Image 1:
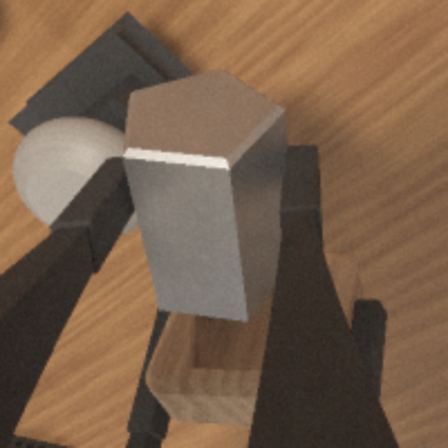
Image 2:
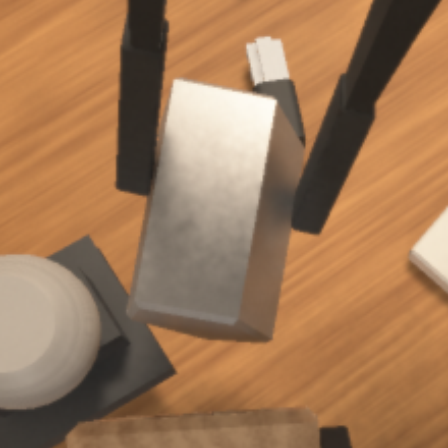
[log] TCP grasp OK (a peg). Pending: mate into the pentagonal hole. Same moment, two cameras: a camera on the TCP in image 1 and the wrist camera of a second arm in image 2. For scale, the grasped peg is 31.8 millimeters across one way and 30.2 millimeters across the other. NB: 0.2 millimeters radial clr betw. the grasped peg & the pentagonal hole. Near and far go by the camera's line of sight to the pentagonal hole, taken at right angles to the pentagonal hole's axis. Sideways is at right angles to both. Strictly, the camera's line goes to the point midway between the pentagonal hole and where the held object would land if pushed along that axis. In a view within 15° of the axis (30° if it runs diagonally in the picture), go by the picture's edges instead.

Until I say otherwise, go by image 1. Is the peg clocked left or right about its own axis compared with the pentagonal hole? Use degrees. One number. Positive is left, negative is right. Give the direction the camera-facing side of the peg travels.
-2
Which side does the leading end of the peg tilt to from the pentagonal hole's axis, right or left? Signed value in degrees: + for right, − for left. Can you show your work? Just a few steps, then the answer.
Leading end at [222, 271]
30 mm back along its center line: [207, 173]
If it were straight, that would be at [172, 180]
The difference has a component of 34.2 px right
At about 5.05 px/mm, that's 34.2 / 5.05 = 6.8 mm
Its rear end leans asin(6.8 / 30) = 13° that way, so its leading end points left
=> -13
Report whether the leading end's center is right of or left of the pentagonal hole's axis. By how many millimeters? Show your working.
Leading end at [222, 271], pentagonal hole at [247, 317]
Gap along the axis ≈ 18.1 mm
Pushed straight in, it lands at [247, 317]
Its miss has a component of 0.3 px left
Scale that way ≈ 4.22 px/mm
Offset = 0.3 / 4.22 = 0.1 mm
=> 0.1 mm left
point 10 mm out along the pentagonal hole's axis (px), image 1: [234, 292]
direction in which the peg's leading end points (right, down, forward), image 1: [-0.02, 0.78, 0.62]
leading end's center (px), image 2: [195, 328]
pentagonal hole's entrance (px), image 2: [202, 413]
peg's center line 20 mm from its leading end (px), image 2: [211, 235]
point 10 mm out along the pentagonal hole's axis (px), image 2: [198, 366]
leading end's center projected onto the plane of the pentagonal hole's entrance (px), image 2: [201, 413]
